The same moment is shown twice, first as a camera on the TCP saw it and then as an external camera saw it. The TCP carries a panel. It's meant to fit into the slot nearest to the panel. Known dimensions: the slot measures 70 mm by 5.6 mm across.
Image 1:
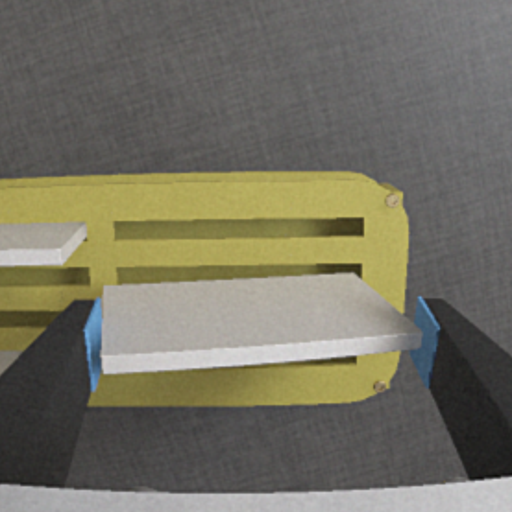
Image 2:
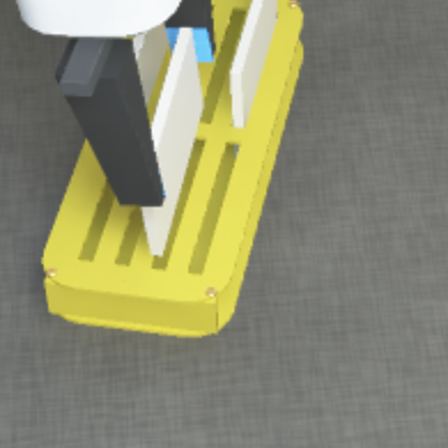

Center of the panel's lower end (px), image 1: (232, 286)
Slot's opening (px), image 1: (239, 274)
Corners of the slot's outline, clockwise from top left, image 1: (115, 266), (362, 263), (361, 281), (116, 285)
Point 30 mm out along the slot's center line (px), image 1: (242, 312)
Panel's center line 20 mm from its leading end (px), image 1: (247, 312)
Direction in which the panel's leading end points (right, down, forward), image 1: [-0.17, -0.27, 0.95]
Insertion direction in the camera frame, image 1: [0.00, -0.27, 0.96]
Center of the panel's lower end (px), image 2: (178, 178)
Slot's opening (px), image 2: (179, 201)
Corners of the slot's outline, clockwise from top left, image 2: (192, 135), (206, 137), (165, 270), (150, 268)
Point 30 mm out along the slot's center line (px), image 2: (174, 140)
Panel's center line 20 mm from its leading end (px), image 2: (172, 145)
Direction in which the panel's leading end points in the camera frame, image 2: [0.03, 0.52, 0.85]
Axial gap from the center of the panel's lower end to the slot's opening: 9.2 mm
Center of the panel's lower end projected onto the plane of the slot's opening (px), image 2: (179, 196)
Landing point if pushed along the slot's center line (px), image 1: (232, 276)

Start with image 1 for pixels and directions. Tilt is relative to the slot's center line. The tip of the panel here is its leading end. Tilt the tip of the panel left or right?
Right

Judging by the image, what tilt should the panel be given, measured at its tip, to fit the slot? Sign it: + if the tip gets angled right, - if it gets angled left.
10°

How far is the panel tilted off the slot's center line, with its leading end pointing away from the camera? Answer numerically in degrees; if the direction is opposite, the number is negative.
-1

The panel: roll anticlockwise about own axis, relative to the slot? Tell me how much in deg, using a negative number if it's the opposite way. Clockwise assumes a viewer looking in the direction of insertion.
-1

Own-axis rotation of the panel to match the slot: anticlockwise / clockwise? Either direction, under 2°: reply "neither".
neither

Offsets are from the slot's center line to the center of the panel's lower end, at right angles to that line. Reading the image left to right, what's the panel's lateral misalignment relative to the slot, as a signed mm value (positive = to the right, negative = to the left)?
-2.2 mm

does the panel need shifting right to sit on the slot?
yes

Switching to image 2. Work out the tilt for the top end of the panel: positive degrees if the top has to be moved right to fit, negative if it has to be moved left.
+3°
